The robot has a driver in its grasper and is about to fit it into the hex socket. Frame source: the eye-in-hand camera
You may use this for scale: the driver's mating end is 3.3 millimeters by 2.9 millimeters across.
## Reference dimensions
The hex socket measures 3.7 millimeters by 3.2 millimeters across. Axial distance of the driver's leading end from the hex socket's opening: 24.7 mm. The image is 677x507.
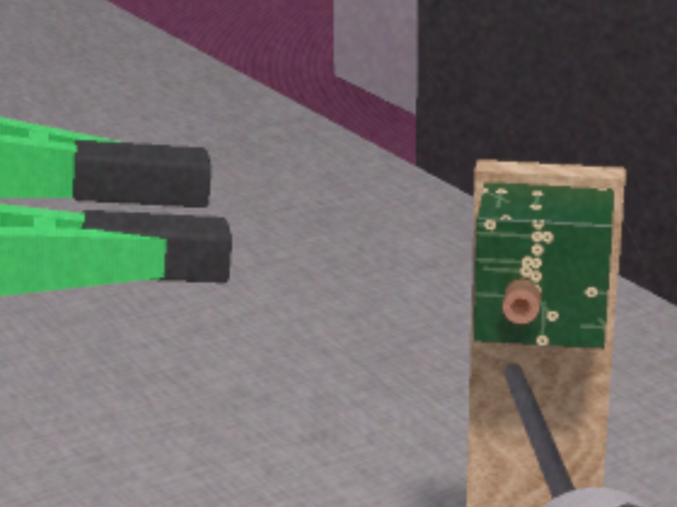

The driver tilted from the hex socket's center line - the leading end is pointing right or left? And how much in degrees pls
left, 9 deg
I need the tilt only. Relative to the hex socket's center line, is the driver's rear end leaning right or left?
right
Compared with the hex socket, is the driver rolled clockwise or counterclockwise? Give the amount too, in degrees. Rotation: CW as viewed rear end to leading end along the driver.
Unclear from this view: probably between 8 deg clockwise and 25 deg counterclockwise. I'd look again from closer, or from another side.
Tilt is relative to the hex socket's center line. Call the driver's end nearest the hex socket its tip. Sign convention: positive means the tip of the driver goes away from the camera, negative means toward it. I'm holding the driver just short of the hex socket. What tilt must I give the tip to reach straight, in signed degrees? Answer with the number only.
-11
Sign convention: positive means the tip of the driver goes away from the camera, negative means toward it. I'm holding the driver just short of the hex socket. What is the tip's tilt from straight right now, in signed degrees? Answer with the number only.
11
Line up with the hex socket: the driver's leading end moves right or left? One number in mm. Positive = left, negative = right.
0
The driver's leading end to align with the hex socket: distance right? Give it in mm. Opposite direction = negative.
0
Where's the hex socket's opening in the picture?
[520, 307]
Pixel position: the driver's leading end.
[513, 371]
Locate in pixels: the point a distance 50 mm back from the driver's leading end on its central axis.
[556, 477]
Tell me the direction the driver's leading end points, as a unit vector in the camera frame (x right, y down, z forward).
[-0.13, -0.34, 0.93]
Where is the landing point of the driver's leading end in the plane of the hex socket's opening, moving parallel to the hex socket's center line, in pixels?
[521, 309]
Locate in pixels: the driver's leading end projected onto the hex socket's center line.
[512, 369]
